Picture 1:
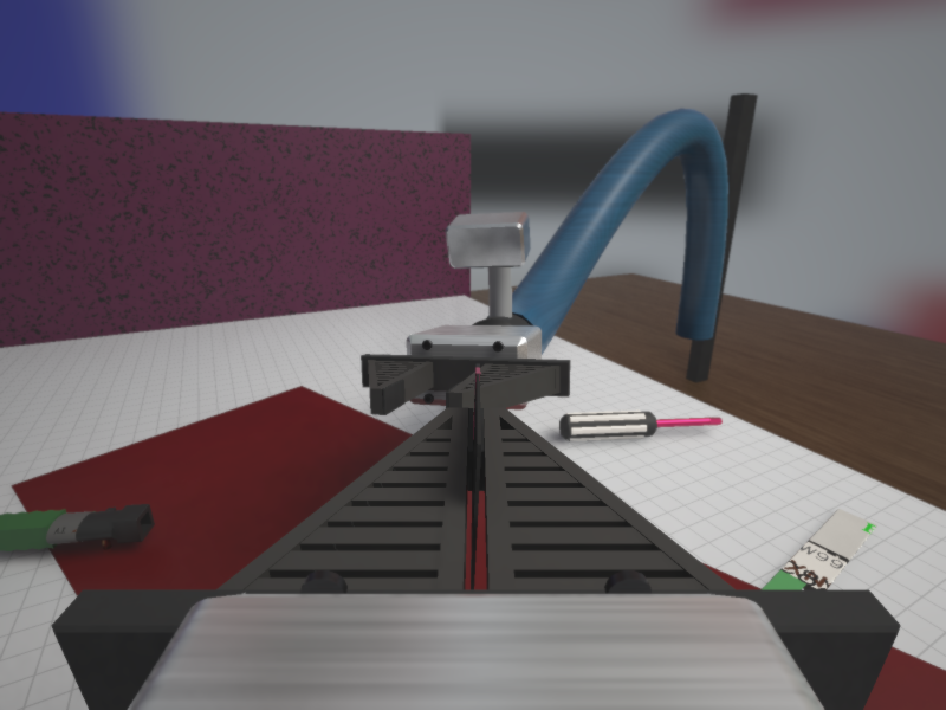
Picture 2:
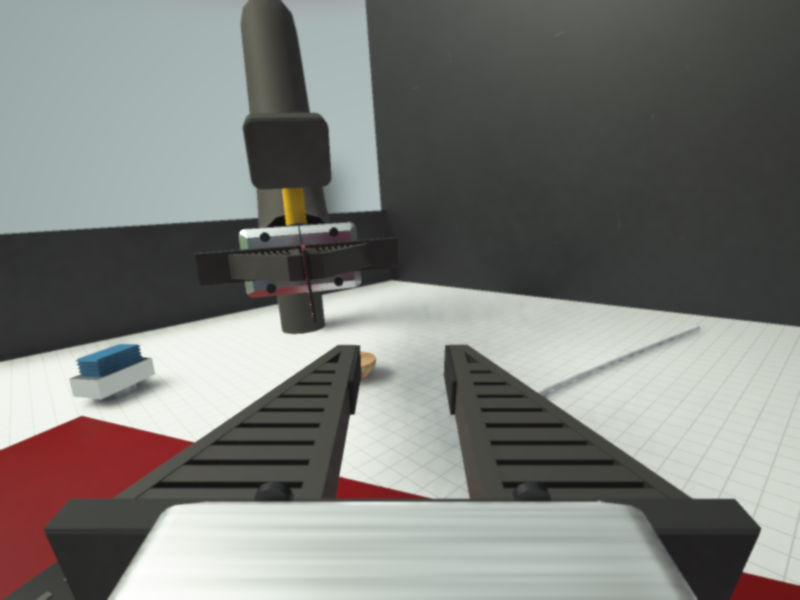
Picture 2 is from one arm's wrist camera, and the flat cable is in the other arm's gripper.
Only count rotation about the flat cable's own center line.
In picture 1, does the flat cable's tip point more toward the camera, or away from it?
Away
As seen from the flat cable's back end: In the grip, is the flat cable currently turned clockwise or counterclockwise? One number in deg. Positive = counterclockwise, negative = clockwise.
-2.5
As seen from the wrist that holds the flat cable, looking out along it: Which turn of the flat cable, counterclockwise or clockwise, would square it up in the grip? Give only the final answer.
Counterclockwise
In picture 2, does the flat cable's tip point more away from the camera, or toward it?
Toward
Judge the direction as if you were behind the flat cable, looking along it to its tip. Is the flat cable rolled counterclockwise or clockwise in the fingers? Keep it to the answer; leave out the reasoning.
Clockwise
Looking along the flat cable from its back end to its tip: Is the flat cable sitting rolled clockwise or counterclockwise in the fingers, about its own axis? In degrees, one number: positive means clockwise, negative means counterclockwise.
2.5
